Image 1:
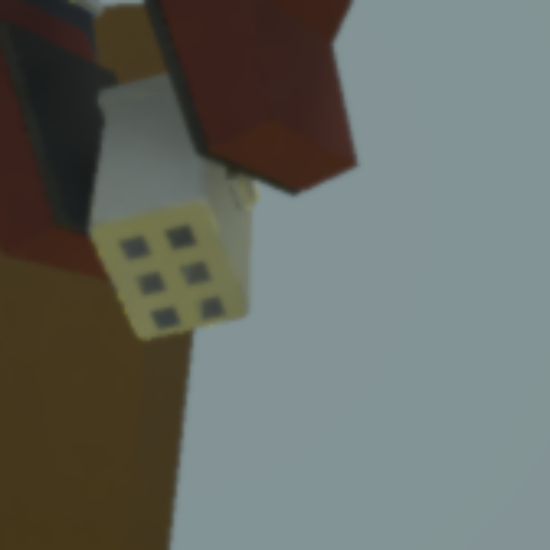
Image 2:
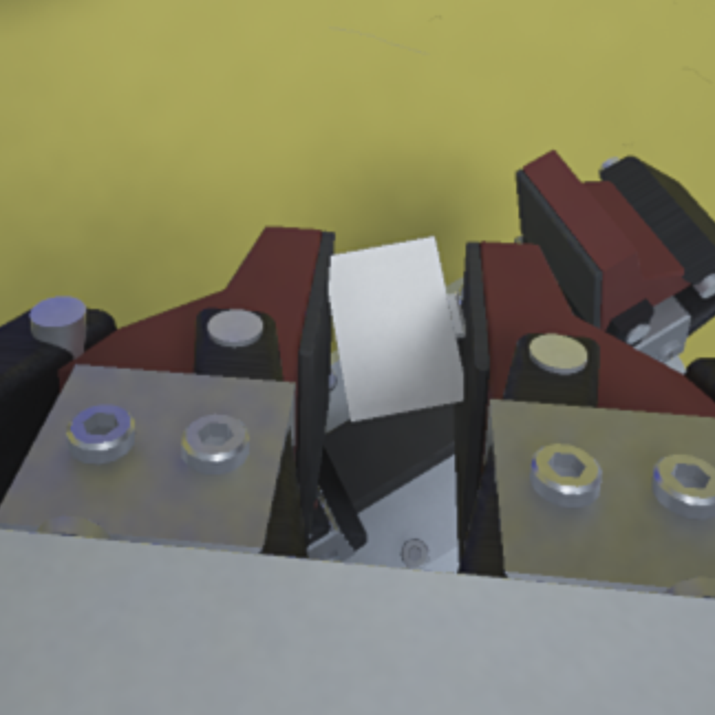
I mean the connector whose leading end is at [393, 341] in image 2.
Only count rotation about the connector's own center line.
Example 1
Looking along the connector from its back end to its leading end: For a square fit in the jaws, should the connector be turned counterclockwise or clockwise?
Clockwise
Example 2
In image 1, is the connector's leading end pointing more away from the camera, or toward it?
Toward
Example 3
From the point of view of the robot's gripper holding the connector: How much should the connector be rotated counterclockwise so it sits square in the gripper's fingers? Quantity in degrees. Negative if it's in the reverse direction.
-15
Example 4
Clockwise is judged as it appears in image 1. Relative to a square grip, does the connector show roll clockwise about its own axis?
Yes
